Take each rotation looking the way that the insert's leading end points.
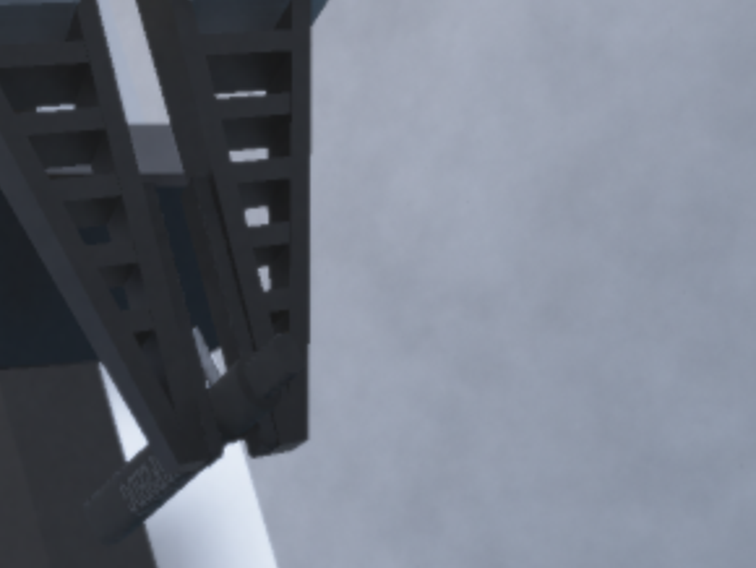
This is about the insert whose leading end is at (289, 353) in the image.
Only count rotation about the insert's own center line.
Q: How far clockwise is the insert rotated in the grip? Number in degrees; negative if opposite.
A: 11
